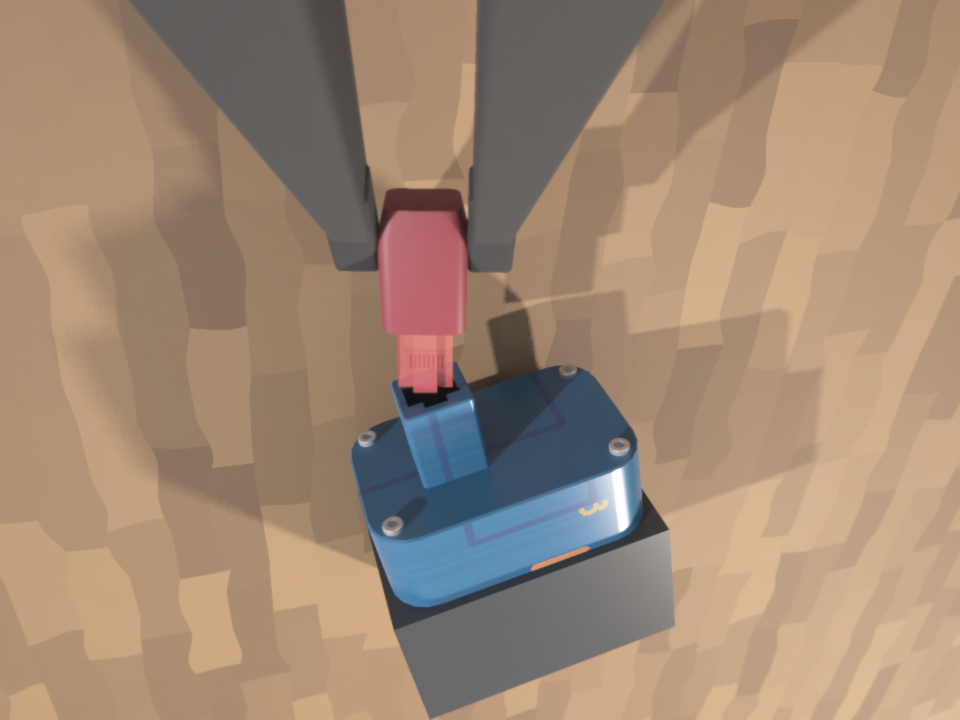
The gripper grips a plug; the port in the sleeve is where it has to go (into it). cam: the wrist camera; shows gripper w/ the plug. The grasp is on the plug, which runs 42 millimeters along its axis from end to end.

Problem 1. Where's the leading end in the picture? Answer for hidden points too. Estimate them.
(426, 378)
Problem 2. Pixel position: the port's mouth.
(430, 389)
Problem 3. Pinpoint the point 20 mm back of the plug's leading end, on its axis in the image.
(424, 298)
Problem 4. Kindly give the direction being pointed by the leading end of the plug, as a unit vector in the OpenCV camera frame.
[-0.01, 0.83, 0.56]
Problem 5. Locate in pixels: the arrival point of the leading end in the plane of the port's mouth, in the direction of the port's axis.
(428, 387)
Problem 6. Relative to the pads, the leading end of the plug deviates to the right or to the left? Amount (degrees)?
0 deg
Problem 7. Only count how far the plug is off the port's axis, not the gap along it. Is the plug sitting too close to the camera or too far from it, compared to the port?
Too far
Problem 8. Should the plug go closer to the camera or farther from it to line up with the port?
Closer
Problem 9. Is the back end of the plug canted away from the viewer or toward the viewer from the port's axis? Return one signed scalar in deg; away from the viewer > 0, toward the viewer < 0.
1
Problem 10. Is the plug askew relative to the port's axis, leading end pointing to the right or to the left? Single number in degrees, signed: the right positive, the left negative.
-12
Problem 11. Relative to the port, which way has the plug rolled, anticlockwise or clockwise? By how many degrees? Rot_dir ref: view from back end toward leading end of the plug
16 deg clockwise
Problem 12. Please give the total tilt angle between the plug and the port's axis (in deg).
12
